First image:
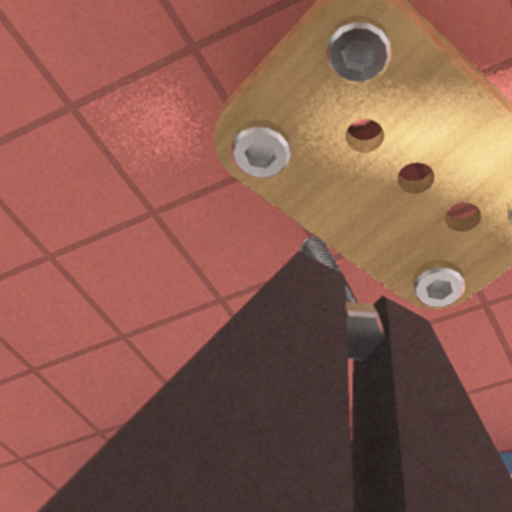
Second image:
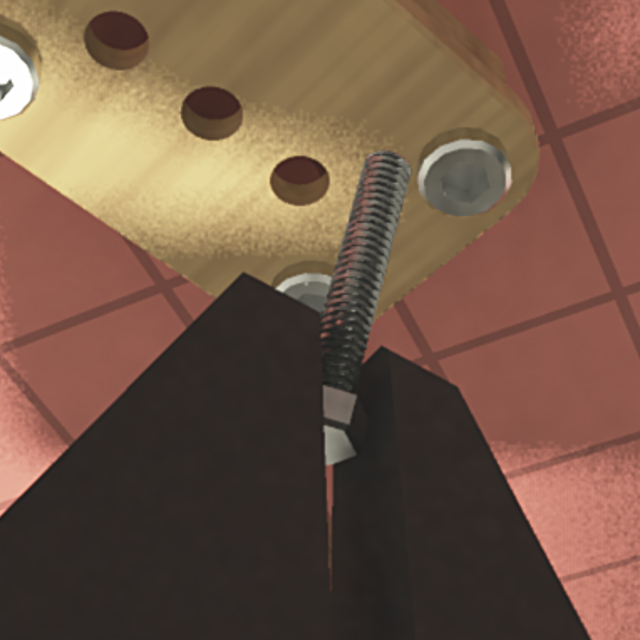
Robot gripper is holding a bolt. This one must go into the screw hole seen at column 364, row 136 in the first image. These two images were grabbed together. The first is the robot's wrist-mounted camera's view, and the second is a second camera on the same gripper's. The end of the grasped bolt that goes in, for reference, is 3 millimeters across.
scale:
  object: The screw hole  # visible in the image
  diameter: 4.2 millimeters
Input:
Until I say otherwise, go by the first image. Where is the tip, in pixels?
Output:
(313, 248)

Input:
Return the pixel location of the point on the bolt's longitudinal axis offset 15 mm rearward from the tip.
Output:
(345, 312)

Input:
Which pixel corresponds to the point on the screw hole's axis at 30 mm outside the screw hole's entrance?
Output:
(371, 325)

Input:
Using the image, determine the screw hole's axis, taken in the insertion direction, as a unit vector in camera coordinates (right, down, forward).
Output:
[0.01, -0.68, 0.73]

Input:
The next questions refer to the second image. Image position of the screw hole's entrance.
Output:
(299, 181)

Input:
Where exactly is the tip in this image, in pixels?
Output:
(387, 165)

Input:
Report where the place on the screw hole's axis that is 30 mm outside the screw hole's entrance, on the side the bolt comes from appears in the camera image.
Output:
(294, 500)

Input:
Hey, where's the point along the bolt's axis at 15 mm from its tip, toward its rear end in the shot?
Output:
(334, 368)

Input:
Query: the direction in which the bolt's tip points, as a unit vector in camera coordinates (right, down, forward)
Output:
[0.23, -0.83, 0.52]

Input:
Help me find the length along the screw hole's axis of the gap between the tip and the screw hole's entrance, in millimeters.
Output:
9.8 mm

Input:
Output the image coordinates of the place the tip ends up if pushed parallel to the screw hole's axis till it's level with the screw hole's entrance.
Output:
(382, 82)

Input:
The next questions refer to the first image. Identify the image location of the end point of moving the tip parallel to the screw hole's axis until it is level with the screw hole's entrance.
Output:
(315, 196)

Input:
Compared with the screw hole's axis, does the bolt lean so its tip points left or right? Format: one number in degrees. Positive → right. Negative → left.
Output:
-13

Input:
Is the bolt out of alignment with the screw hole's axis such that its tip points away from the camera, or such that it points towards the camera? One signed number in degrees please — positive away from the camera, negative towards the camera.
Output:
15

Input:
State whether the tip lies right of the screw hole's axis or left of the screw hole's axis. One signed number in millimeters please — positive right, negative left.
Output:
-5.4

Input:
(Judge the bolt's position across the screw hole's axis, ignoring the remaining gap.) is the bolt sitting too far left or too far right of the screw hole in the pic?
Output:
too far left

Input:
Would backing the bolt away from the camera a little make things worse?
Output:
Yes

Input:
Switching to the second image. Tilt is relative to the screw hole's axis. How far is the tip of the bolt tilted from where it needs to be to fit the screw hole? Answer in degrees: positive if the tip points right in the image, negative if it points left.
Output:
+13°

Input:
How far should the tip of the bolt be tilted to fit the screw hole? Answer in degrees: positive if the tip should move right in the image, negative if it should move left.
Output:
-13°

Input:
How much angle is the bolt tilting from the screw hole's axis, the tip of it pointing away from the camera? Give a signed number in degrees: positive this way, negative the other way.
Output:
-14

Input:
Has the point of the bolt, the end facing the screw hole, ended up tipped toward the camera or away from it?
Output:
Toward the camera
